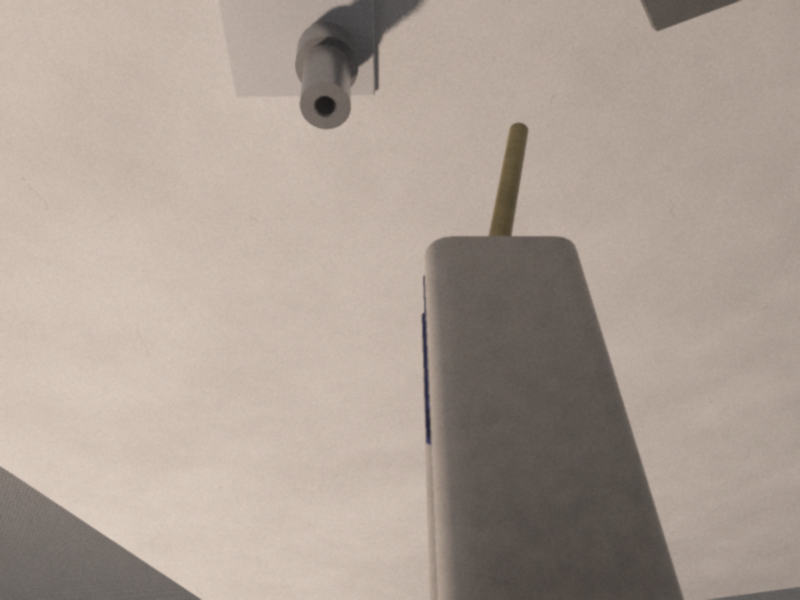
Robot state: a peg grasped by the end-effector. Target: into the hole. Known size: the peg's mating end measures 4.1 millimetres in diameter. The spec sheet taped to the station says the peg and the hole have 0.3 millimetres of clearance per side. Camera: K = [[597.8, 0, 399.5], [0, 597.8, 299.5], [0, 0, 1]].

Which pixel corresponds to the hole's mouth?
(325, 106)

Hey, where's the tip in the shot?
(519, 129)

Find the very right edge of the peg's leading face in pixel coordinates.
(526, 129)

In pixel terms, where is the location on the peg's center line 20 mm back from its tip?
(508, 189)

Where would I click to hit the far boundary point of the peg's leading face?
(519, 135)

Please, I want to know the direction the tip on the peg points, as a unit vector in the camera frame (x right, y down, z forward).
[0.23, -0.76, 0.62]

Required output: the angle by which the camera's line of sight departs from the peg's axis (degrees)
34.2

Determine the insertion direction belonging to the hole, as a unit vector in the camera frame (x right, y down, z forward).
[-0.07, -0.72, 0.69]

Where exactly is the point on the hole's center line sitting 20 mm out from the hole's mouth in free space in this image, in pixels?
(323, 156)

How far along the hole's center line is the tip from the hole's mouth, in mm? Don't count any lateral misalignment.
12.1 mm

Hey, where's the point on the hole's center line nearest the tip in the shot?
(324, 135)

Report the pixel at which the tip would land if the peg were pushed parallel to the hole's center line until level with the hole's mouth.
(508, 101)

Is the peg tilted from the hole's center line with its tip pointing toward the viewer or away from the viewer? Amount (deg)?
1.3° toward

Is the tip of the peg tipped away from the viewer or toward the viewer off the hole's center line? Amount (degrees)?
1.3° toward

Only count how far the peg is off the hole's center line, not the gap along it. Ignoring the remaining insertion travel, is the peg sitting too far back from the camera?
Yes.

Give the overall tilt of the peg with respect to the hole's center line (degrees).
17.4
